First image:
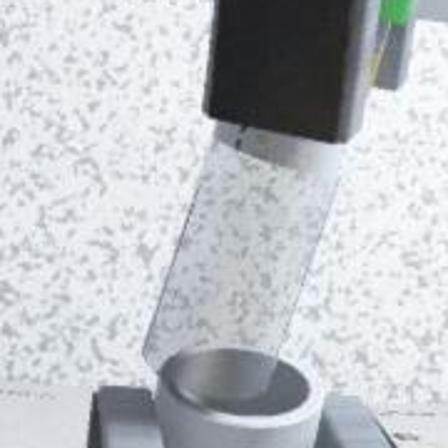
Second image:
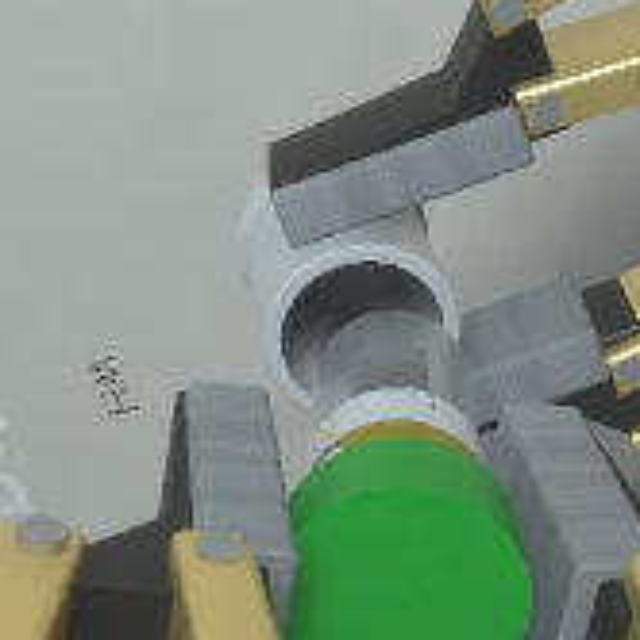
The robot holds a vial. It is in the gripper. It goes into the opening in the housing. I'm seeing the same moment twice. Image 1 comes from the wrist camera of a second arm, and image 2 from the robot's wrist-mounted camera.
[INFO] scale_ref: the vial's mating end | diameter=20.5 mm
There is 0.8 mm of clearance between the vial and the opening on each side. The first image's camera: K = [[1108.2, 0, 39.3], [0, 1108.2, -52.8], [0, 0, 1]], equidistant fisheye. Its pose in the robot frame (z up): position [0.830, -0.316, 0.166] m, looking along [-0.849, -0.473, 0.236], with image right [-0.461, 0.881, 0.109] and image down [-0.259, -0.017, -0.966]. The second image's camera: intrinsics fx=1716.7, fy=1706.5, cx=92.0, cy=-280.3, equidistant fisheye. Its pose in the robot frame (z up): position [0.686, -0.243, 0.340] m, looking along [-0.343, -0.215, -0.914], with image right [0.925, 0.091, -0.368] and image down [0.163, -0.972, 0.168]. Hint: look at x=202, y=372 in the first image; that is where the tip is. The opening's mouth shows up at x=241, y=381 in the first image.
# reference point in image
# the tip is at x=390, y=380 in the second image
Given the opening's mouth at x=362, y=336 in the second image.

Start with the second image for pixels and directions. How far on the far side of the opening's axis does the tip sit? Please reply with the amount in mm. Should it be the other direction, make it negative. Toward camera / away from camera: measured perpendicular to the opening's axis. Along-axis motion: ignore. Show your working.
The second image: tip at x=390, y=380, opening at x=362, y=336
The first image: tip at x=202, y=372, opening at x=241, y=381
Let g be the gap along the axis, d the offset away from the second image's camera, and s the offset to the right in the second image
s ≈ 1.7 mm
In the second image it looks 7.0 mm out along the axis: 0.43 g + 0.9 d - 0.01 s = 7.0
In the first image it looks 0.3 mm out along the axis: 0.88 g - 0.09 d - 0.48 s = 0.3
Solving: g = 2.0 mm, d = 6.9 mm
Answer: 6.9

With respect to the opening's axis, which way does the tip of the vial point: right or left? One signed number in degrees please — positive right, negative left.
5

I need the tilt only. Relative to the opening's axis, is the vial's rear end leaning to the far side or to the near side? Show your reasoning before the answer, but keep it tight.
If it were straight, the vial would be seen about 27° from end-on
It's seen about 17° from end-on
Its rear end leans 27 - 17 = 10° to the near side, so its tip points to the far side
Answer: Near side
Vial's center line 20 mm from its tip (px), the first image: x=242, y=257
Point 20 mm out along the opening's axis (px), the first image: x=261, y=268
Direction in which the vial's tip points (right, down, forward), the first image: [-0.27, 0.96, 0.06]
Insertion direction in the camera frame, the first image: [-0.09, 0.99, 0.14]
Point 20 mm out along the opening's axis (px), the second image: x=383, y=400
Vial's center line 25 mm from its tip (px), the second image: x=393, y=438
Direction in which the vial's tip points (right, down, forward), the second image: [0.16, 0.09, 0.98]
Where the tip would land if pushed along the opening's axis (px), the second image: x=388, y=374
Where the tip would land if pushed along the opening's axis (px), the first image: x=200, y=383

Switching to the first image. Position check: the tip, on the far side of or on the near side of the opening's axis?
Near side

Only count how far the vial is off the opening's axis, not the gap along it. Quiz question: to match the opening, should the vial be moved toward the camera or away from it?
Away from it

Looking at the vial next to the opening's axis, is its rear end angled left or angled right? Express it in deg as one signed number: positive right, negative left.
10

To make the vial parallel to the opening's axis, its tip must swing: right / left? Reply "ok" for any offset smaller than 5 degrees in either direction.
Right
